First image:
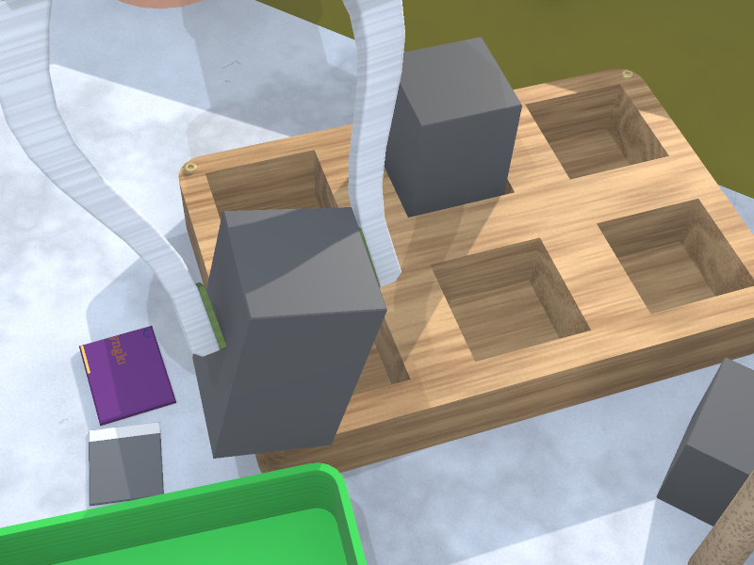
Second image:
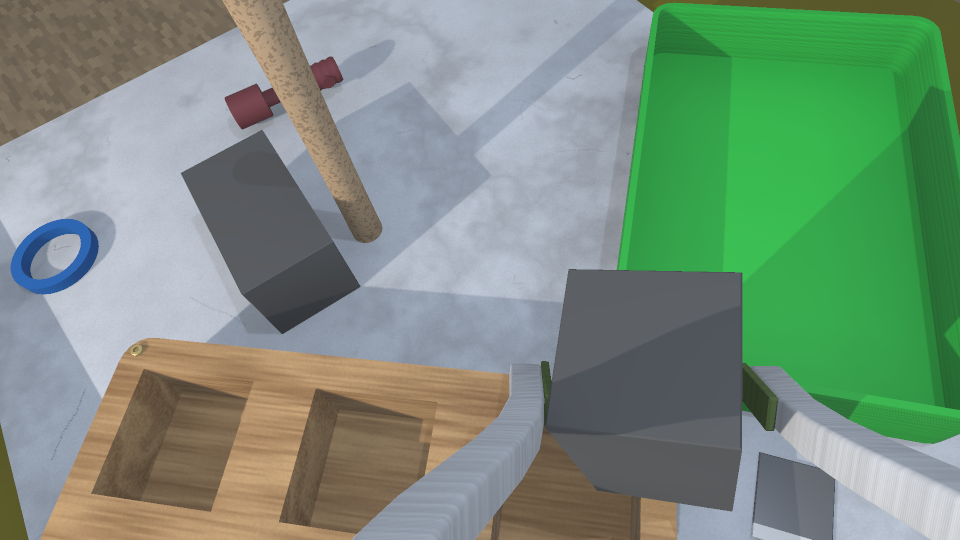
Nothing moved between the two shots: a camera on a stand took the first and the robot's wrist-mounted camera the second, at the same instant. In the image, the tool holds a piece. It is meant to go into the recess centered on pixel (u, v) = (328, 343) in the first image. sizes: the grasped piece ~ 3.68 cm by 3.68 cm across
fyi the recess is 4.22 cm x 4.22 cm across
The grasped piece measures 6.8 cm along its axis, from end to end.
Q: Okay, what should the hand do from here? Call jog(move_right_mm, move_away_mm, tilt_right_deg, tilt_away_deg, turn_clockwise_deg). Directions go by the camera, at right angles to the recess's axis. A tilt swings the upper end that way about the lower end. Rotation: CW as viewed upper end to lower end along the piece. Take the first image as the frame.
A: jog(22.3, 23.5, -12, -3, -3)

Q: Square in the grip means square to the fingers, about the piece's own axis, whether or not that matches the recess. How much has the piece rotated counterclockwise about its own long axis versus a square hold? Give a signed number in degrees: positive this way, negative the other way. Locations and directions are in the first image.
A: -10.2
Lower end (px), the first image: (260, 401)
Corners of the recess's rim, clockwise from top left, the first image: (249, 309), (368, 279), (410, 379), (284, 413)
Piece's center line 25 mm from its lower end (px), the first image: (275, 354)
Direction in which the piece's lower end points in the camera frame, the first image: [-0.25, 0.64, 0.73]
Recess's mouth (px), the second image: (568, 487)
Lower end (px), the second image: (665, 436)
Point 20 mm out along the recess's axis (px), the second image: (569, 474)
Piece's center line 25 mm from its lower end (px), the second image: (659, 411)
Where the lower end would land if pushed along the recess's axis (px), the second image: (663, 440)
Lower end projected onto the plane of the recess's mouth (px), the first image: (261, 408)

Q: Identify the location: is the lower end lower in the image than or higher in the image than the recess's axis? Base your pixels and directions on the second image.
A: Higher

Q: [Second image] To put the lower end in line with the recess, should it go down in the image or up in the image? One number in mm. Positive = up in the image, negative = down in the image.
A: -13.2

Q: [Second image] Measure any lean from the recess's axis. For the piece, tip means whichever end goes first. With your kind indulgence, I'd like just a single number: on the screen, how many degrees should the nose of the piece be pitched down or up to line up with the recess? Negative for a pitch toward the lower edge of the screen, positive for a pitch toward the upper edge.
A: +2.1°

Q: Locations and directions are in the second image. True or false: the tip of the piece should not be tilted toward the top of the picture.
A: False
